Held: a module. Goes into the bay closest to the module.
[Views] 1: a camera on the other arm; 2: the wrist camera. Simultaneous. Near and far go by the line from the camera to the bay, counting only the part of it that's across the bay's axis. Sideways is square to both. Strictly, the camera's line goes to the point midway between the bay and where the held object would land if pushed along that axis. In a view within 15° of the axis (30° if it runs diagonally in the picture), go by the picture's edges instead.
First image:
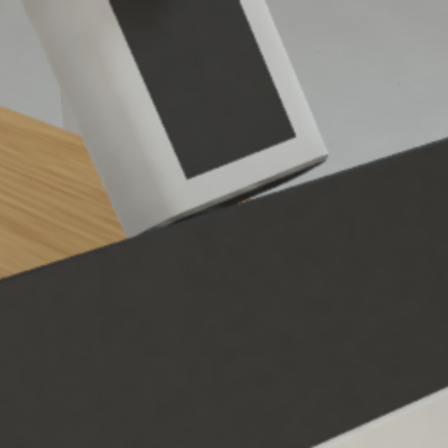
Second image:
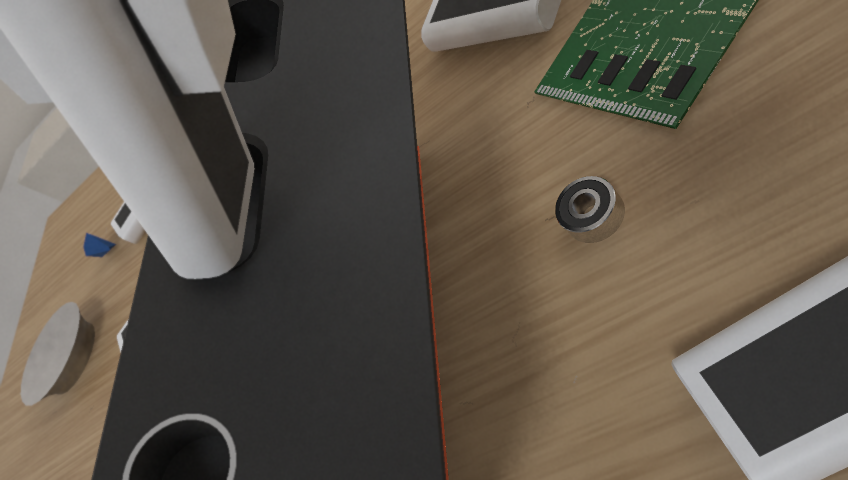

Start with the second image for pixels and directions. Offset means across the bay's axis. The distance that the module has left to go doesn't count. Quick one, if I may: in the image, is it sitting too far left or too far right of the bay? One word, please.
left
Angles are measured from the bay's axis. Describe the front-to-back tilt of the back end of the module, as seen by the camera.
Leaning away from the camera
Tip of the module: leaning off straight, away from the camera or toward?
Toward
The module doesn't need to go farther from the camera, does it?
Yes, it does.
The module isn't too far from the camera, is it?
No, it isn't.
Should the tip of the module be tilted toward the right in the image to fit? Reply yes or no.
yes
